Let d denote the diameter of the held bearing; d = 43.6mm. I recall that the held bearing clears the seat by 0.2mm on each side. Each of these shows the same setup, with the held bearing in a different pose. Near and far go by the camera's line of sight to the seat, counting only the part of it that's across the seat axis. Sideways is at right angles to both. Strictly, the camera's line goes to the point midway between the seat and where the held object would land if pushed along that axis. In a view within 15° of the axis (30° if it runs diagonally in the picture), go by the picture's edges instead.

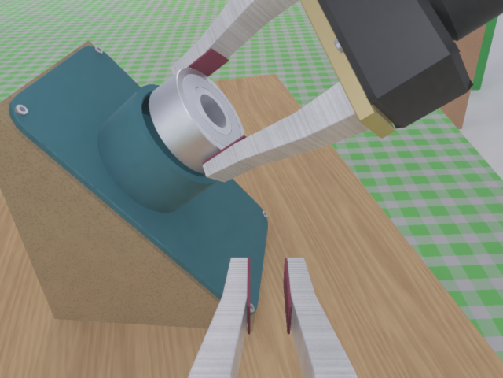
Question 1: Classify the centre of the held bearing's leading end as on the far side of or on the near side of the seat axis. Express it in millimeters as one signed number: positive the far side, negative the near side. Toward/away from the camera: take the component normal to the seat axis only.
-0.1
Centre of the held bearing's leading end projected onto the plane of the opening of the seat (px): (183, 133)
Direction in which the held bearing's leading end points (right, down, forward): [-0.78, 0.46, 0.42]

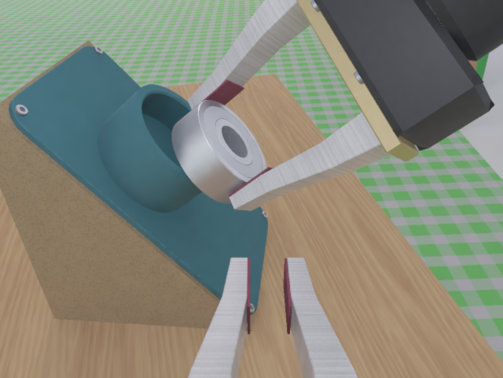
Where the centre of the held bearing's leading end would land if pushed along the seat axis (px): (206, 162)
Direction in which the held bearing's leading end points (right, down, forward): [-0.75, 0.50, 0.44]
